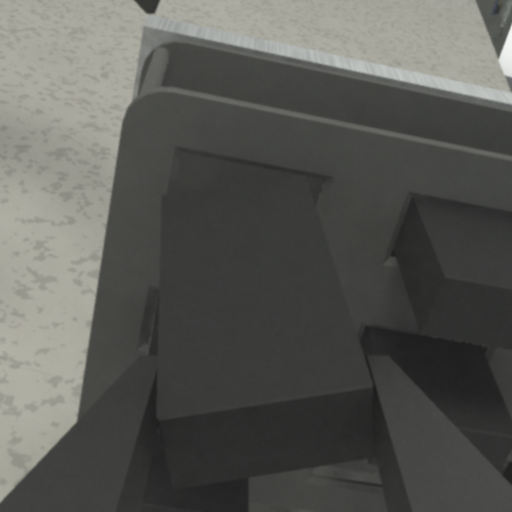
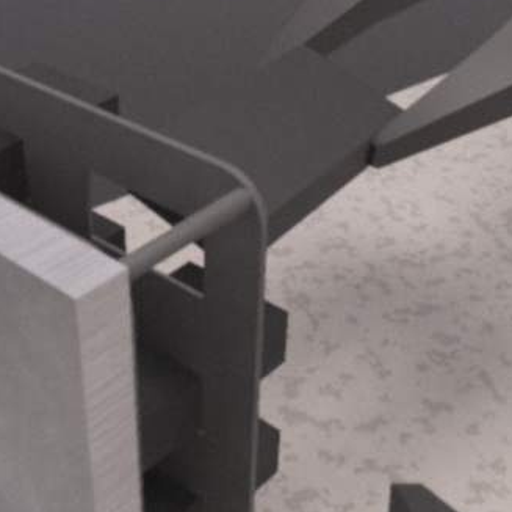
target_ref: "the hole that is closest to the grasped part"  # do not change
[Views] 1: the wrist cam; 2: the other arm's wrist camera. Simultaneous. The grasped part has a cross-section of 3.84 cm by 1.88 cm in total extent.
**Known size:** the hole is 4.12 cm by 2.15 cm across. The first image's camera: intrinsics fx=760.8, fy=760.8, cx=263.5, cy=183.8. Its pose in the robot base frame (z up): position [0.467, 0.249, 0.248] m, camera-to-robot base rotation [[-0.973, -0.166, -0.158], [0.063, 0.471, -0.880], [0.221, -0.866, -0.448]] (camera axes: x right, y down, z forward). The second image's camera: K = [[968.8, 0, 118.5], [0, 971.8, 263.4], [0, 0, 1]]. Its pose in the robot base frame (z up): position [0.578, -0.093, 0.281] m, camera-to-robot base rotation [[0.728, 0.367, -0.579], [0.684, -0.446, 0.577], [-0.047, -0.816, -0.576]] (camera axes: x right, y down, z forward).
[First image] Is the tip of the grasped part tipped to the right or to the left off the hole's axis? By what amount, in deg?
left, 5 degrees
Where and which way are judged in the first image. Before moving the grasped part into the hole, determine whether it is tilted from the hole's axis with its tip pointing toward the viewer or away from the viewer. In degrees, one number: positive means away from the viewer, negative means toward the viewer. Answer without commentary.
-1
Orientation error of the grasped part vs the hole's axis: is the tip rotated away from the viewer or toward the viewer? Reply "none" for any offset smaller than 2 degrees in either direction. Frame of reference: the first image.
none
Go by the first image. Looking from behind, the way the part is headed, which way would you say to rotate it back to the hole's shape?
Clockwise.
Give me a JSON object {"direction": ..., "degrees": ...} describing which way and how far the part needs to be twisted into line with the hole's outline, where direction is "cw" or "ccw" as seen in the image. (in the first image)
{"direction": "cw", "degrees": 19}
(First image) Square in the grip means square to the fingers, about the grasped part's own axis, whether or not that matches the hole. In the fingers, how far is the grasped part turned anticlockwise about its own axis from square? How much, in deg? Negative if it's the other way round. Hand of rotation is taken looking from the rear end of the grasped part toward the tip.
6
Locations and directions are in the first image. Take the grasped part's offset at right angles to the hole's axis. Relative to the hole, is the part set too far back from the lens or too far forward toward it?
Too far forward toward the lens, 2.1 mm.
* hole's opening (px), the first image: (246, 201)
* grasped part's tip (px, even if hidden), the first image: (238, 214)
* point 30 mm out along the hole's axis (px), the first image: (245, 258)
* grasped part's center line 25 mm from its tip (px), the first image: (245, 267)
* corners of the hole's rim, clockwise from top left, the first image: (181, 153), (325, 181), (306, 245), (168, 219)
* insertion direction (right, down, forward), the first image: [-0.02, -0.46, 0.89]
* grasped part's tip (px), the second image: (187, 208)
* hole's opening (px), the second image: (149, 227)
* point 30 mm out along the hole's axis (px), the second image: (226, 182)
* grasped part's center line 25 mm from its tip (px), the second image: (242, 169)
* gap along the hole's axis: 11.3 mm
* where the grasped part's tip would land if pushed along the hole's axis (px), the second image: (156, 226)
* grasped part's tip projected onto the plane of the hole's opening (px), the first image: (238, 194)
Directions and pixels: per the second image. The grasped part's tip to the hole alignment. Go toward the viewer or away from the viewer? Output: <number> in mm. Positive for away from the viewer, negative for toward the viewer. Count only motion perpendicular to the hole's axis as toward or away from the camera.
3.0
